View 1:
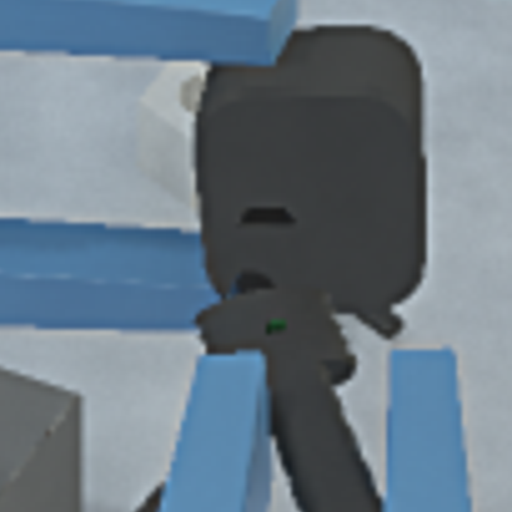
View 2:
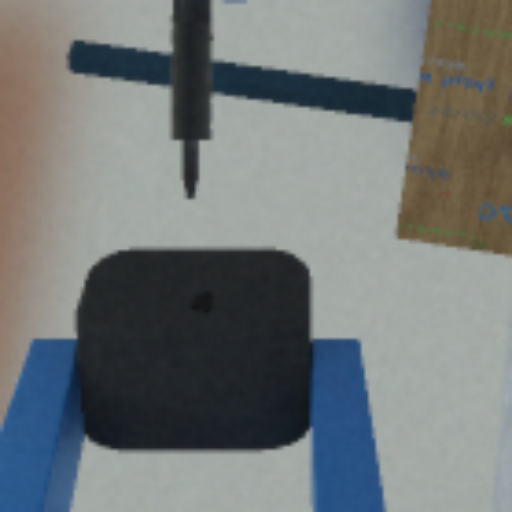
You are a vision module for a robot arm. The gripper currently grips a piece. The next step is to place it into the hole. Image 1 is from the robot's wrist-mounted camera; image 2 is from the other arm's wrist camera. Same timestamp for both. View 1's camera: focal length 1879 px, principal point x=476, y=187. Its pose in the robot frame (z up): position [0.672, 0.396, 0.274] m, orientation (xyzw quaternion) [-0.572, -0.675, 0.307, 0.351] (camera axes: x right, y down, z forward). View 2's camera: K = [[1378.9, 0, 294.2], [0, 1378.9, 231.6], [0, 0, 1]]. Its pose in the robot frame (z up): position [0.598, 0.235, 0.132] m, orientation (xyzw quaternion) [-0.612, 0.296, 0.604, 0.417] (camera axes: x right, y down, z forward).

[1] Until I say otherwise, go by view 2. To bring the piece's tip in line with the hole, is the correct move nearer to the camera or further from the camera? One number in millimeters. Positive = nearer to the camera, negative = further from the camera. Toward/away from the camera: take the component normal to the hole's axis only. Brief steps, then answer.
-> View 2: tip at x=190, y=198, hole at x=202, y=301
View 1: tip at x=247, y=274, hole at x=266, y=216
Let g be the gap along the axis, d the offset away from view 2's camera, and s the offset to the right in view 2
s ≈ -1.0 mm
In view 2 it looks 11.8 mm out along the axis: 0.9 g + 0.43 d = 11.8
In view 1 it looks -1.0 mm across the axis (right is positive): 0.96 d + 0.27 s = -1.0
Solving: g = 13.5 mm, d = -0.8 mm
Answer: -0.8

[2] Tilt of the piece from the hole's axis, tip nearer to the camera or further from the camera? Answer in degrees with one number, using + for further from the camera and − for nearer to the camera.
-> -17
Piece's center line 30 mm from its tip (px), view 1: x=317, y=447
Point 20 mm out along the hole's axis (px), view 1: x=250, y=316
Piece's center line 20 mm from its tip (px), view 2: x=192, y=22
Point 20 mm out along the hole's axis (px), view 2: x=197, y=142
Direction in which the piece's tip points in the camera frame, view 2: [-0.02, 0.99, 0.11]
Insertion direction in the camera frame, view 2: [0.00, 0.92, 0.39]
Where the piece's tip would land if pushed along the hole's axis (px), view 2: x=194, y=304
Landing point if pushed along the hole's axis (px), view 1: x=258, y=209
